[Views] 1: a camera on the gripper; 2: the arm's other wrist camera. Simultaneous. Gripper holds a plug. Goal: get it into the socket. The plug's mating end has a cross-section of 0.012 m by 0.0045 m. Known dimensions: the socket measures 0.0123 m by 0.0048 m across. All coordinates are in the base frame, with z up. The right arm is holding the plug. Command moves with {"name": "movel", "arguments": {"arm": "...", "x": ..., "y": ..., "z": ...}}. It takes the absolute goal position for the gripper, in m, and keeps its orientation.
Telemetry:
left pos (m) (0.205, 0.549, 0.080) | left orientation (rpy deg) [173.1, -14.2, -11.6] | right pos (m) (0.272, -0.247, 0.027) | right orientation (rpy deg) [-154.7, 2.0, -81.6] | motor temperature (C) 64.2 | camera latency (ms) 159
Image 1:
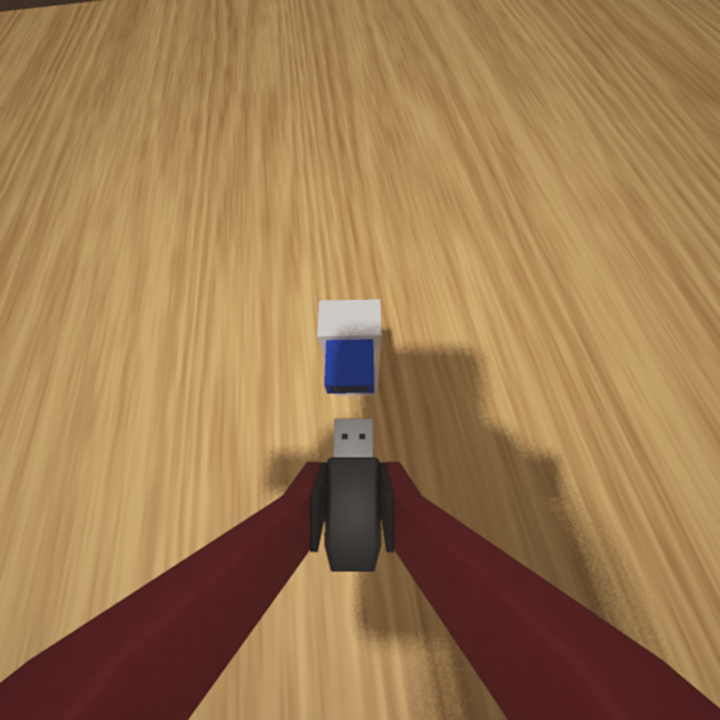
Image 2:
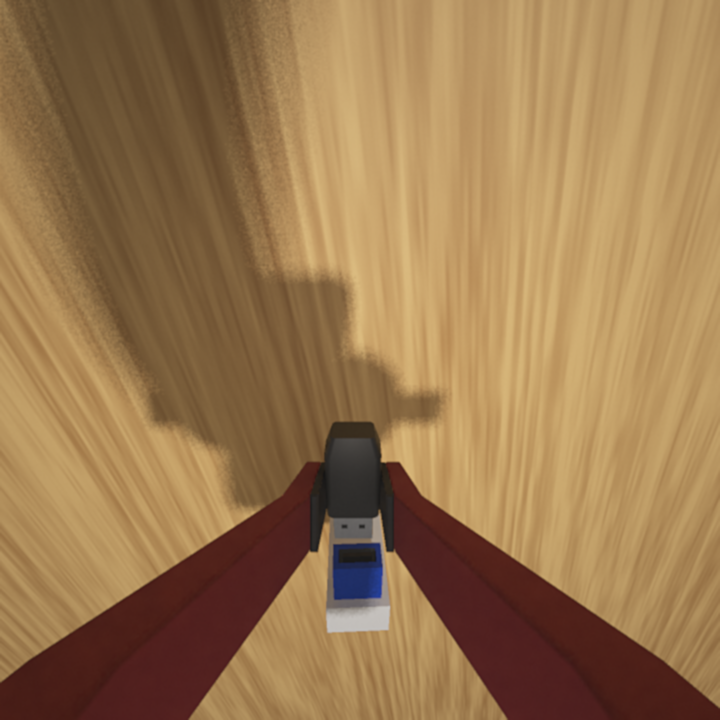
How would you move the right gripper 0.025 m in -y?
{"name": "movel", "arguments": {"arm": "right", "x": 0.272, "y": -0.272, "z": 0.027}}
